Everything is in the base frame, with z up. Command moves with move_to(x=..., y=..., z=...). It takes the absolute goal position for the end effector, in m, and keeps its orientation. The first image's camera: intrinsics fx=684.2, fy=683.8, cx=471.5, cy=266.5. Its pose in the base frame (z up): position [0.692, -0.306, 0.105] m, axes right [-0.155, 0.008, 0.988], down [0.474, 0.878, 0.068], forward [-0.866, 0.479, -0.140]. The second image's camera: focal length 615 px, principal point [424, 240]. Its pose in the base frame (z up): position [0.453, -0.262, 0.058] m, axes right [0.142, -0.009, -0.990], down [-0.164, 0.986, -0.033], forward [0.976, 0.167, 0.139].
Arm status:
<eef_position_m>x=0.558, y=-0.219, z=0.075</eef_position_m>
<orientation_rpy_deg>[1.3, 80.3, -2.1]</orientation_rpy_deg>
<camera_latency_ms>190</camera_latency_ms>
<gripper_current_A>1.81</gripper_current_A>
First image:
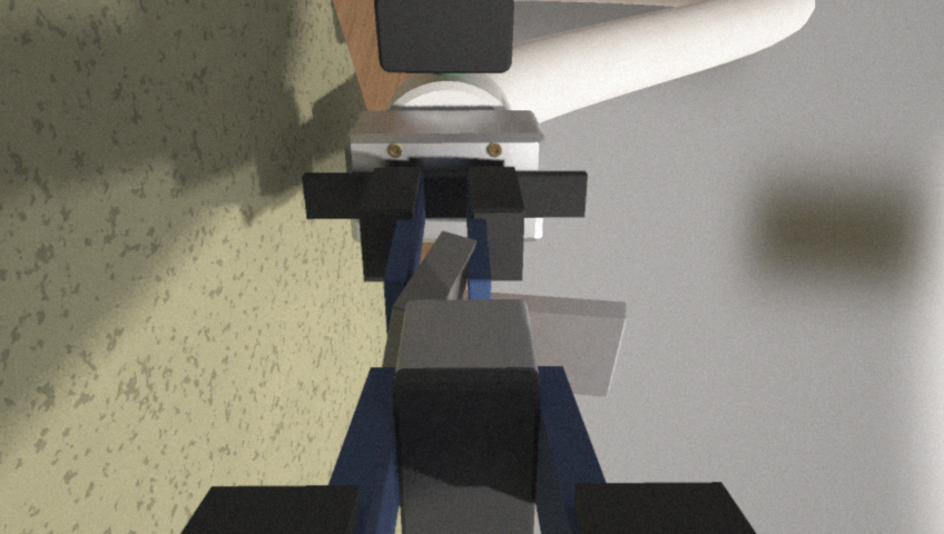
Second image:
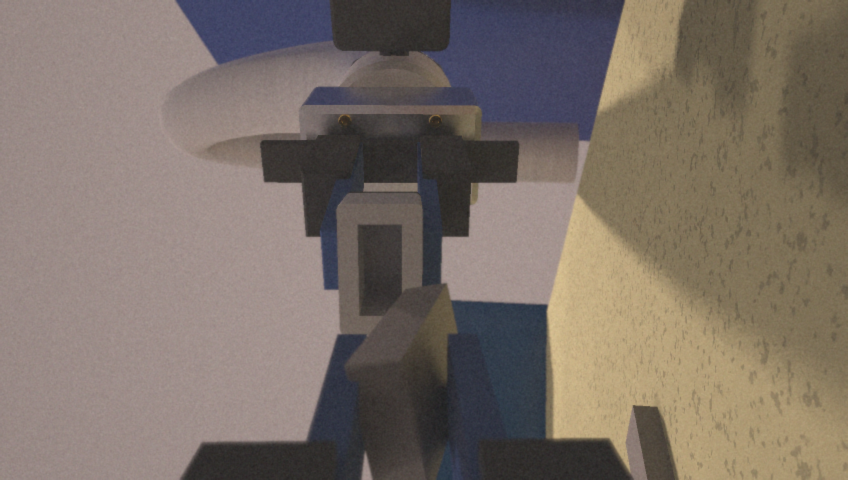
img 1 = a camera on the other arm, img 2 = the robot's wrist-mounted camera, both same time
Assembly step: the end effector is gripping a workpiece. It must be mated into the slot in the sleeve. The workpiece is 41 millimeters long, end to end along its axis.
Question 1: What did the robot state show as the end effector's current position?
x=0.558, y=-0.219, z=0.075

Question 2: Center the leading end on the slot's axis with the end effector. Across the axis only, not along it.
move_to(x=0.556, y=-0.227, z=0.088)

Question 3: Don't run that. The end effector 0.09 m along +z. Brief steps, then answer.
Now at x=0.558, y=-0.219, z=0.075
Move by x=0.000, y=0.000, z=0.090
x: 0.558 + 0.000 = 0.558
y: -0.219 + 0.000 = -0.219
z: 0.075 + 0.090 = 0.165
Answer: move_to(x=0.558, y=-0.219, z=0.165)

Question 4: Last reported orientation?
[1.3, 80.3, -2.1]
